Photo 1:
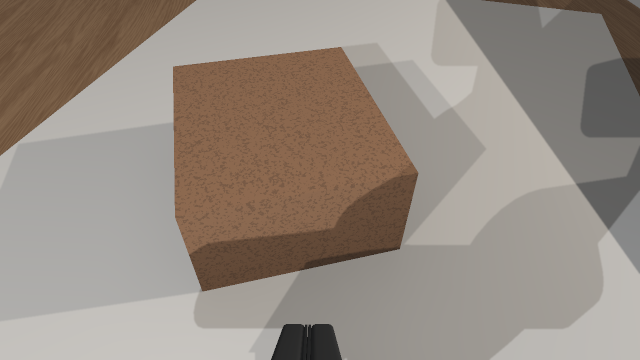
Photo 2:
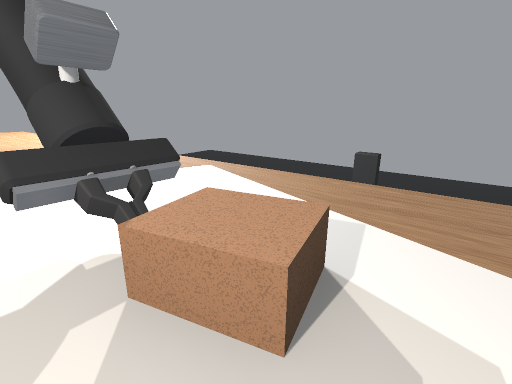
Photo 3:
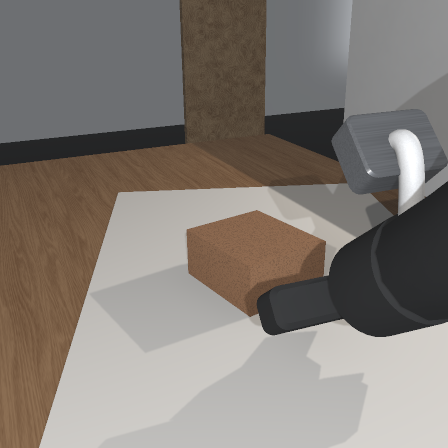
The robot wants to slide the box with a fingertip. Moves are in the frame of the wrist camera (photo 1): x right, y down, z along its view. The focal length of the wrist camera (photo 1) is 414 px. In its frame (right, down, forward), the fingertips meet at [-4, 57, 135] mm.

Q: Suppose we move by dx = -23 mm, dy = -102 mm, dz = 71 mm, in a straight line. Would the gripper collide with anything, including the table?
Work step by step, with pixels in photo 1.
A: Path of the gripper's tip: [307, 354] to [264, 90]
Height above the table: 13 mm to 34 mm
After 33 mm, a finger hits the box at [273, 235].
Answer: Yes.
